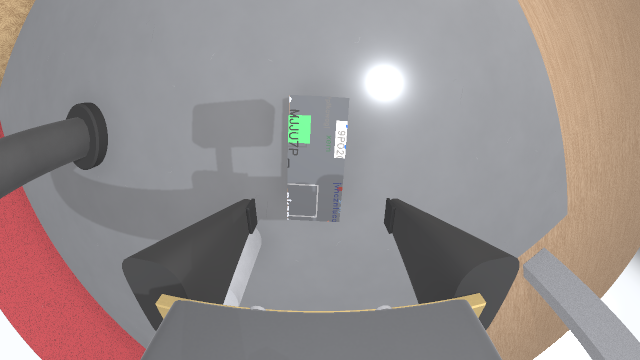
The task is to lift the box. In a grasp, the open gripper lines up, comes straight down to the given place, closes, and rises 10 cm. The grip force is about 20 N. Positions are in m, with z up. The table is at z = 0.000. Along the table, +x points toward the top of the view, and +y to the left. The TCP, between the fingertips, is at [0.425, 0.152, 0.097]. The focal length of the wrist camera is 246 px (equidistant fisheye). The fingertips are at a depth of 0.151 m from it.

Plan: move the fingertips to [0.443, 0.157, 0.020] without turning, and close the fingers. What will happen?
It's held firmly, and lifts cleanly.

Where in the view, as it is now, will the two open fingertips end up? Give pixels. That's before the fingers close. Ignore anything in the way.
[270, 155] and [360, 155]
